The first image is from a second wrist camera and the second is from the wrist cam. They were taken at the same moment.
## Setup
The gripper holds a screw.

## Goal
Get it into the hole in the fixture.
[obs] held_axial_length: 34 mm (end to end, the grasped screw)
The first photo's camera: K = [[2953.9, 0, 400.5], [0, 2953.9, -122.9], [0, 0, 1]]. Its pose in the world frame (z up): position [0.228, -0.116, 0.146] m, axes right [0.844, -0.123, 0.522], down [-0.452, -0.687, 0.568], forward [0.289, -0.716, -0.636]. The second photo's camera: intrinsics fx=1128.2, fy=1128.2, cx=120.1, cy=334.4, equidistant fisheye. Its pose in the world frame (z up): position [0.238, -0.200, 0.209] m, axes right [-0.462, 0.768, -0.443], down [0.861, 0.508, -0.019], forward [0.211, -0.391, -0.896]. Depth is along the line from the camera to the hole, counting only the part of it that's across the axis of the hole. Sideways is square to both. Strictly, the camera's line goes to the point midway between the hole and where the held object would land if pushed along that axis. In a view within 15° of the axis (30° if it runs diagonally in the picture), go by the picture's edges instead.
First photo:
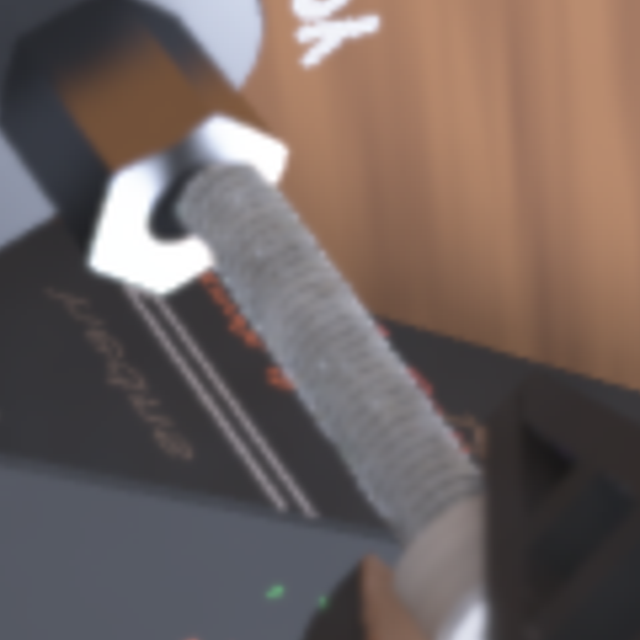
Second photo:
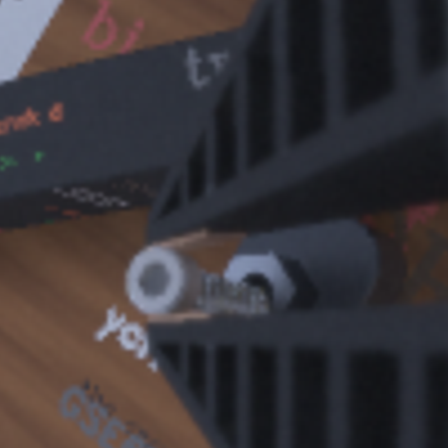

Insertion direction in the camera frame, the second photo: [0.44, 0.02, 0.90]
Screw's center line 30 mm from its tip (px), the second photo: (166, 282)
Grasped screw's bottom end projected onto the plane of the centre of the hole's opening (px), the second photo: (253, 304)
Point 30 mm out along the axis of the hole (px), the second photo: (182, 280)
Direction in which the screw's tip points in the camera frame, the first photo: [-0.51, -0.63, 0.58]
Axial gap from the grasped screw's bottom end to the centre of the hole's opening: 0.6 mm
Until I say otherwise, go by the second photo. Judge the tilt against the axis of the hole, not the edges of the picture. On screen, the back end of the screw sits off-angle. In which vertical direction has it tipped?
Up
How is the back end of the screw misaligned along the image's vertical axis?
Tilted up
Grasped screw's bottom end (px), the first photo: (219, 189)
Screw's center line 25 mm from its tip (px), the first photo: (432, 497)
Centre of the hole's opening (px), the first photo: (189, 206)
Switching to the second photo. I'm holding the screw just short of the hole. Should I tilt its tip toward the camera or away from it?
Away from the camera.
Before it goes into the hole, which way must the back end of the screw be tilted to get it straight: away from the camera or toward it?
The back end must be tilted 4° toward the camera.
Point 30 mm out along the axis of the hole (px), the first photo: (451, 557)
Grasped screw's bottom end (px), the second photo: (251, 304)
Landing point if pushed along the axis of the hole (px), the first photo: (214, 183)
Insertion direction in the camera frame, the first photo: [-0.52, -0.57, 0.64]
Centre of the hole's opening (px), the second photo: (254, 292)
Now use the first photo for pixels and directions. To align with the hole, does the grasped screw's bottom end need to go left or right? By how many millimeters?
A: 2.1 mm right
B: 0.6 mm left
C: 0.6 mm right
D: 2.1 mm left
D
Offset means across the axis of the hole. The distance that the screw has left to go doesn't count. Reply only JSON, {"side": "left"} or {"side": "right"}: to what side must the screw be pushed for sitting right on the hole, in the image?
{"side": "left"}
